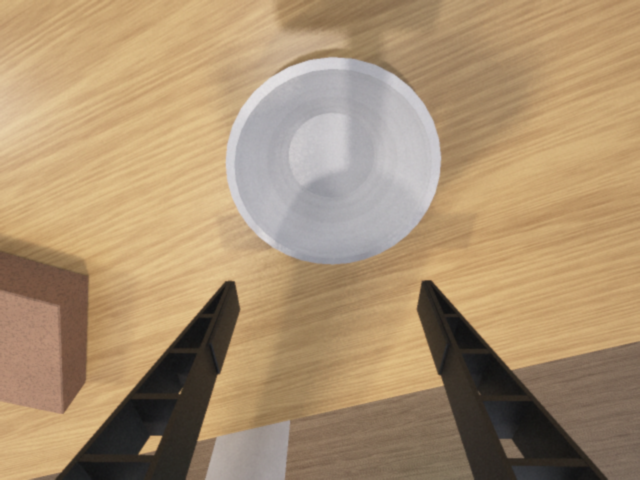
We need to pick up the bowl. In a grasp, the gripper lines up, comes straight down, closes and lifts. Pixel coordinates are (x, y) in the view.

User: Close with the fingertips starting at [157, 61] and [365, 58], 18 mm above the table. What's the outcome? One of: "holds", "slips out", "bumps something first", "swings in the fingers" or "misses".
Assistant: bumps something first
